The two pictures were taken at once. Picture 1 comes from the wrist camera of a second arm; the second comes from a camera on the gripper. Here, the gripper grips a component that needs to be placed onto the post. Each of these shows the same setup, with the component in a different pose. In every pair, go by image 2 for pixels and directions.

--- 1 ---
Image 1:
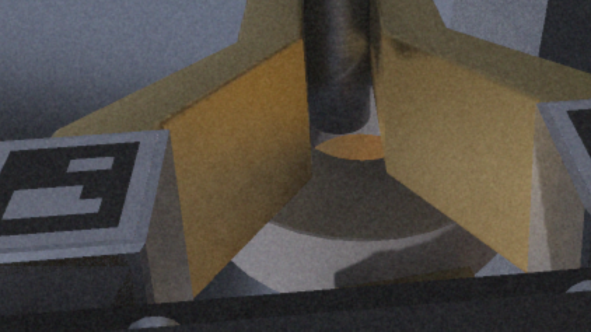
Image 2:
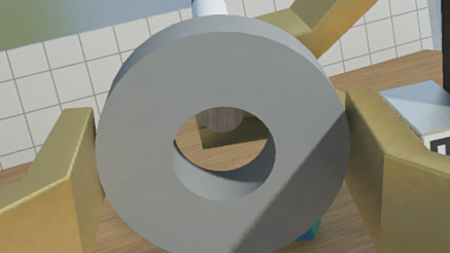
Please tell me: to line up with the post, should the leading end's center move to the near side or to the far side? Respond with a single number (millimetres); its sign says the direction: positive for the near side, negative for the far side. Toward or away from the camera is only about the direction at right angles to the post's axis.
+4
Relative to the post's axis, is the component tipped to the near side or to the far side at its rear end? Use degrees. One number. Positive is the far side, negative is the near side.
-1
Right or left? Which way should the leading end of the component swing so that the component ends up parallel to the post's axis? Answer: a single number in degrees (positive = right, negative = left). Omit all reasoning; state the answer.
-1
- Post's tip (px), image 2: (222, 112)

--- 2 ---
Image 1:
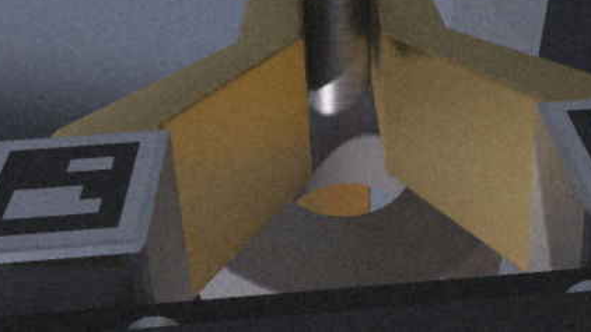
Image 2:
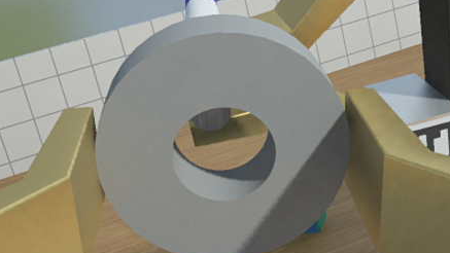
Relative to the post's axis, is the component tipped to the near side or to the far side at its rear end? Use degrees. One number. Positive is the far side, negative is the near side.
0
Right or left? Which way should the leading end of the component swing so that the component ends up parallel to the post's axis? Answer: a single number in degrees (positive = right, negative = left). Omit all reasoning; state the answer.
0
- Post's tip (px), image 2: (210, 112)

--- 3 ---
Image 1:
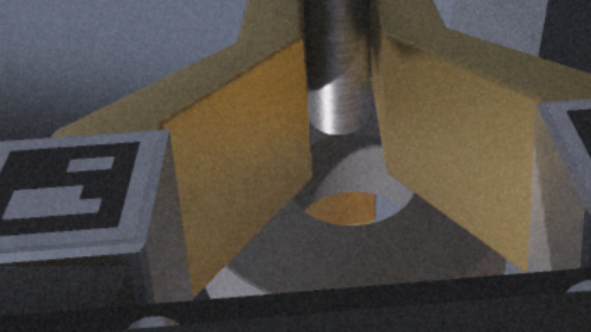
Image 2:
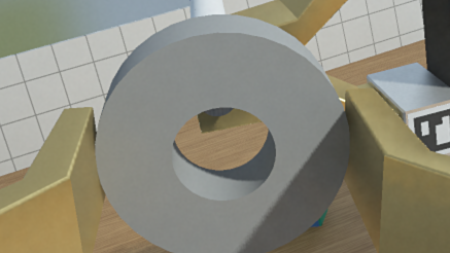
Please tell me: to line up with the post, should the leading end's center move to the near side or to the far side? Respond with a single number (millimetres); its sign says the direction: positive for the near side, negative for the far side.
+2
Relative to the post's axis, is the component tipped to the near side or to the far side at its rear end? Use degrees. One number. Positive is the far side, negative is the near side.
0
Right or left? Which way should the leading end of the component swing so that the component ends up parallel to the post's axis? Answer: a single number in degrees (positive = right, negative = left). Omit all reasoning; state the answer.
0
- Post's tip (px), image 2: (217, 98)

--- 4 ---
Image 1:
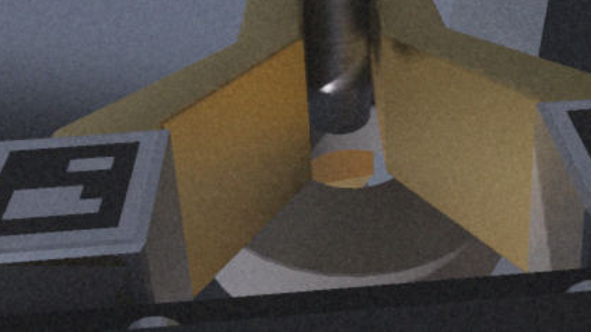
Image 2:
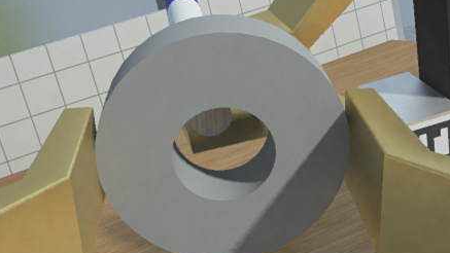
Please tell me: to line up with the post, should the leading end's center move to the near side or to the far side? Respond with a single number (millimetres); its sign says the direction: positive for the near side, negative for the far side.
+2
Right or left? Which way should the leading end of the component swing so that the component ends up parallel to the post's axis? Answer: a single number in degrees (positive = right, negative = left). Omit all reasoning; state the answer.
-4
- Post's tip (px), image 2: (210, 116)

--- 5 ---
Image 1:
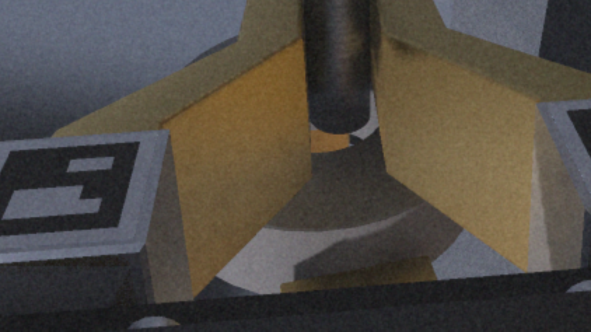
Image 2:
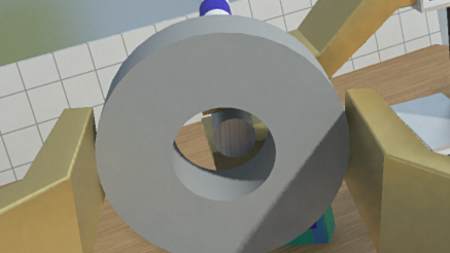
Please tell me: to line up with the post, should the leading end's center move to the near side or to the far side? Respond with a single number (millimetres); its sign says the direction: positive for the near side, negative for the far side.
-3
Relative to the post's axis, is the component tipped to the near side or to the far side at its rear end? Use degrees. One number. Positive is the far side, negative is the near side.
0
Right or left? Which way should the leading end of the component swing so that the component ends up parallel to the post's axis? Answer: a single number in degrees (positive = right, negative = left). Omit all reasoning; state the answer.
0
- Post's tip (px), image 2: (234, 138)

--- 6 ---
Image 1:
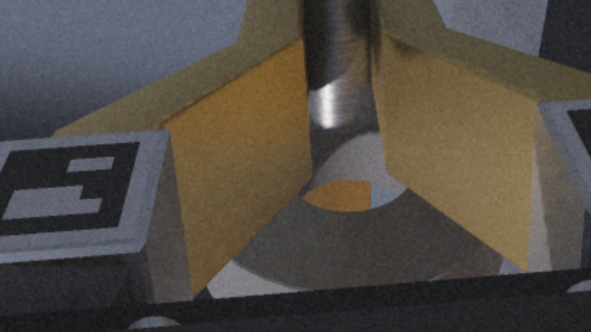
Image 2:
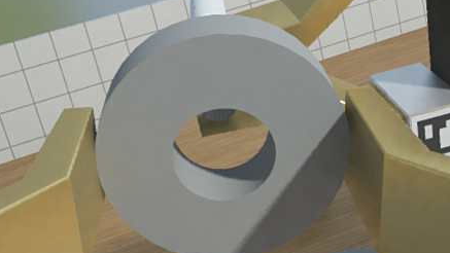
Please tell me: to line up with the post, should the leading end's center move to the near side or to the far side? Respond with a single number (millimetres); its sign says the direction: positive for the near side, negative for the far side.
+1
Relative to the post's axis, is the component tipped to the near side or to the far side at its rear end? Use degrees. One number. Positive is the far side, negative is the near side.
0
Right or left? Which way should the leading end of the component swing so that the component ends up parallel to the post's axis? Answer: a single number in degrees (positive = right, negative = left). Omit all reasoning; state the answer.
0
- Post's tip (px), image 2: (218, 102)
